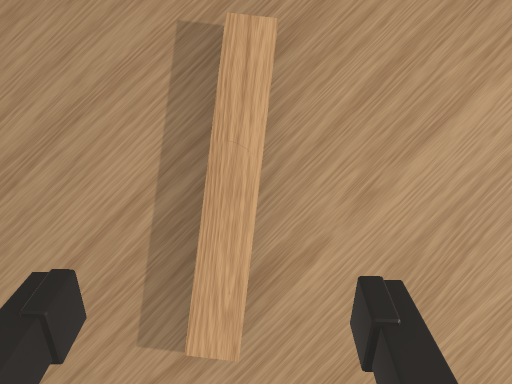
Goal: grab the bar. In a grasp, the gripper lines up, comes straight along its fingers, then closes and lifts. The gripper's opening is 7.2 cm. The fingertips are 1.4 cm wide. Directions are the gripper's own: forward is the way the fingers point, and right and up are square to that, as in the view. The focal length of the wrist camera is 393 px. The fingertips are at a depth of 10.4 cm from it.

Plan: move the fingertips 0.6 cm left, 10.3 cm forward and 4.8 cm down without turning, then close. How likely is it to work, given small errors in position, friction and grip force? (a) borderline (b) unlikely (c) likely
c

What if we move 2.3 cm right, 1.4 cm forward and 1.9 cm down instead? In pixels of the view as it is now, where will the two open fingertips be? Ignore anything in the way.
[182, 310] and [408, 315]

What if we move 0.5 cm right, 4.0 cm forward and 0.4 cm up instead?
[141, 206] and [346, 210]

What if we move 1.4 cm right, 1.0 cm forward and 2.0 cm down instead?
[153, 322] and [384, 327]

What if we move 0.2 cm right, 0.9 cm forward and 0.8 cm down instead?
[106, 292] and [350, 298]
